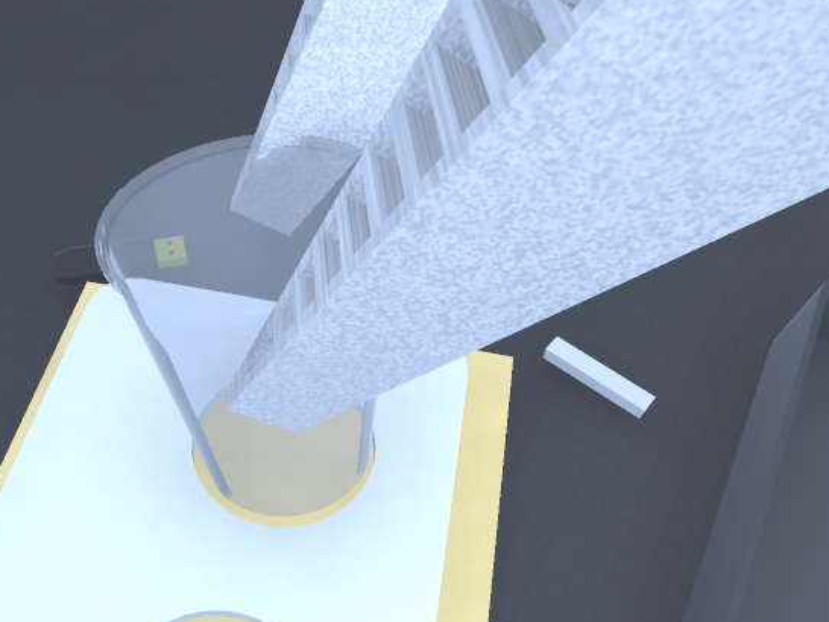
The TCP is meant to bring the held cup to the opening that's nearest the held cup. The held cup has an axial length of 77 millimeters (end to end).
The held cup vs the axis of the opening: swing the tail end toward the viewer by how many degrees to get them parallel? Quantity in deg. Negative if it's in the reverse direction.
10
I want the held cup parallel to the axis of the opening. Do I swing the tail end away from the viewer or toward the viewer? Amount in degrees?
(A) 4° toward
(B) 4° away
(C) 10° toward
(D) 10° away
C
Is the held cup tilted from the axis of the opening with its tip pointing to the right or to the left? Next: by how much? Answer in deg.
6° right
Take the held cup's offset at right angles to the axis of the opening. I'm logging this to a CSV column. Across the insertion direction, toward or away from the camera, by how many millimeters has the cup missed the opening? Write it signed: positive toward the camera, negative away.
5
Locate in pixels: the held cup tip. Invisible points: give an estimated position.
[288, 449]
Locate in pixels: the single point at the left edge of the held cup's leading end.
[207, 455]
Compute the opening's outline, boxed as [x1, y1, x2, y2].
[192, 368, 375, 526]
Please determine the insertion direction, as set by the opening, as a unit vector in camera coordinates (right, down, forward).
[-0.01, 0.50, 0.86]
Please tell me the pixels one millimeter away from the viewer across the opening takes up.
2.9
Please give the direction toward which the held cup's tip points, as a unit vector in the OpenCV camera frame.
[0.10, 0.64, 0.76]
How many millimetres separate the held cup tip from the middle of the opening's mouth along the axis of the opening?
5 mm
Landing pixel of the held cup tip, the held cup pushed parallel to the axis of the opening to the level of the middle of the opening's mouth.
[288, 458]
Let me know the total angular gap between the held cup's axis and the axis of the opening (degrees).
12
